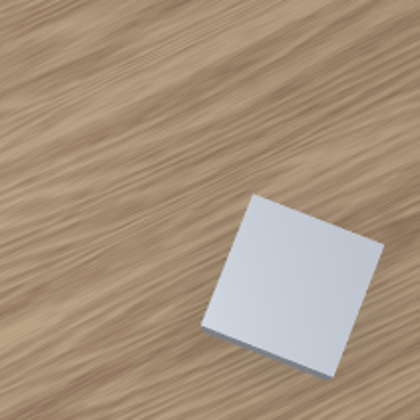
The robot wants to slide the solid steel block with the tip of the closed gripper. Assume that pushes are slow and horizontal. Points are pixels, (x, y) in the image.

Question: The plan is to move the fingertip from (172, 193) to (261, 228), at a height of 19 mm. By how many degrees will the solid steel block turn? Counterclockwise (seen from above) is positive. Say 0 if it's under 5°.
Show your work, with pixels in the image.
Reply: In the image, it goes mostly right.
The center of mass is at (290, 289).
The push's line passes above the center of mass.
Pushing right, above the center of mass, turns it clockwise.
Answer: -11
